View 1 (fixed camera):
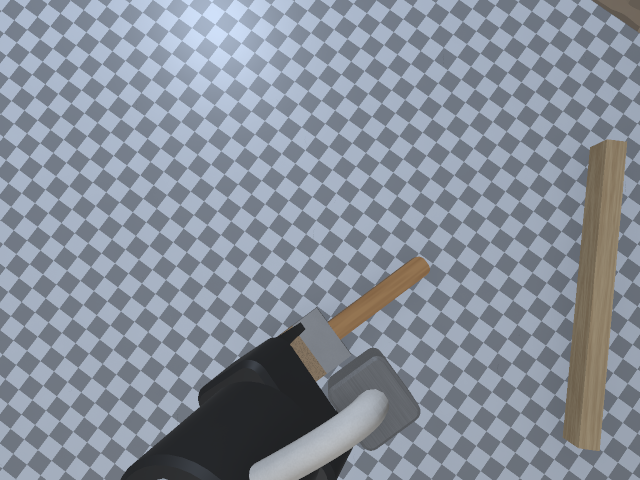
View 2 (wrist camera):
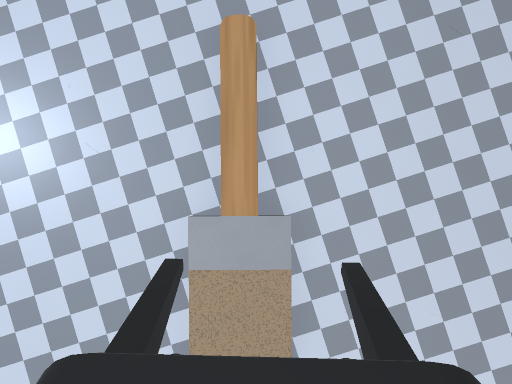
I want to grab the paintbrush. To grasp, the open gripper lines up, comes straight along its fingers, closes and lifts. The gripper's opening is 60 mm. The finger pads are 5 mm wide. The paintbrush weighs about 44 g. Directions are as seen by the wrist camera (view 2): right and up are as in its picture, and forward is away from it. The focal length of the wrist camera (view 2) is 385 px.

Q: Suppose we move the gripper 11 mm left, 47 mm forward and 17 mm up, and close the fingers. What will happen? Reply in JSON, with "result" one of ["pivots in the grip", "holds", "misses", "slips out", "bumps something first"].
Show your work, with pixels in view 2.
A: Open fingertips: (179, 212) and (299, 214)
Their height above the table: 7 mm
Way in: clear.
The fingers overlap it by 7 mm from their tips.
Width at the pads: 49 mm
Once gripped, the pads press on it head-on.
Weight: about 44 g
Center of mass: (240, 222)
The pads can hold that.
Answer: {"result": "holds"}

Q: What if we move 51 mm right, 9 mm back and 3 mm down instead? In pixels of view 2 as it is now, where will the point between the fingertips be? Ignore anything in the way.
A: (404, 277)

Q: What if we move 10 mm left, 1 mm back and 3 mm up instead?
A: (235, 258)

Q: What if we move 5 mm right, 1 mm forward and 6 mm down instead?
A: (275, 281)

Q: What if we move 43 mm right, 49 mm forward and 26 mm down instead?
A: (345, 298)

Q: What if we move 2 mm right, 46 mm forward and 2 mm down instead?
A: (265, 251)

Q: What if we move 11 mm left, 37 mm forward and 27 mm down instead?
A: (236, 307)

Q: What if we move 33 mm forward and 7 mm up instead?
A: (261, 237)
